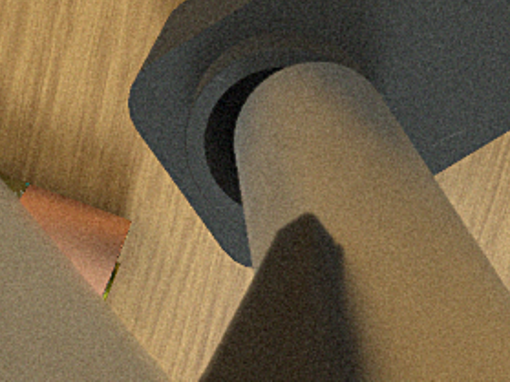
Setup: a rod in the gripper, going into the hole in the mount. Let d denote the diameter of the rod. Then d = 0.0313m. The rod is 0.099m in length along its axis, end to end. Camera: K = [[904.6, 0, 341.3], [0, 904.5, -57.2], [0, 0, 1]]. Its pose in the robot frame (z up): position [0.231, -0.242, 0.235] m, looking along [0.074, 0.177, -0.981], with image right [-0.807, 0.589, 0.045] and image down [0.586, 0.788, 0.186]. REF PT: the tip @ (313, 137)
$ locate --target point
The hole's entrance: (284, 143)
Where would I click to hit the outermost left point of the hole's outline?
(203, 143)

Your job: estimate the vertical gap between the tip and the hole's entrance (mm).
4.0 mm

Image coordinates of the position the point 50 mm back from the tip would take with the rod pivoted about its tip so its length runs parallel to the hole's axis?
(318, 276)

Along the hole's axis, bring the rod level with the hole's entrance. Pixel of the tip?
(313, 130)

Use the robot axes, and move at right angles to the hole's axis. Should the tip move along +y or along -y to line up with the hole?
-y

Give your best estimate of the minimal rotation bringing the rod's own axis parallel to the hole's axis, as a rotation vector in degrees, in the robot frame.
[4, 7, 0]

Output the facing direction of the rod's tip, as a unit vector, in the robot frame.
[0.12, -0.06, -0.99]

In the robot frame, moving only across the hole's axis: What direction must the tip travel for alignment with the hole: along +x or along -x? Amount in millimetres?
+x, 6.4 mm

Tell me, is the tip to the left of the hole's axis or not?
No

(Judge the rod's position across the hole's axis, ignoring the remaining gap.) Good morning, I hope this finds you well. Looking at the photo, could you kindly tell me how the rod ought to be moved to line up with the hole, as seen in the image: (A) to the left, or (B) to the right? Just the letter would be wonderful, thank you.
A

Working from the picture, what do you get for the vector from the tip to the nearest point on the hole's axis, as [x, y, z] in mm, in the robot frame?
[6.4, -1.3, 0.0]

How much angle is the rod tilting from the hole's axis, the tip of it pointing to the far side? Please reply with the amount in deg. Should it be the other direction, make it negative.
+1

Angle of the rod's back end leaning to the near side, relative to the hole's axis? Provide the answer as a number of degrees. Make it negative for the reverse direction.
+1

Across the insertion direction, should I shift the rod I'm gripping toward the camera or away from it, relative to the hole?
I should shift it away from the camera.

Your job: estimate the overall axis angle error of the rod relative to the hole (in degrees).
8°
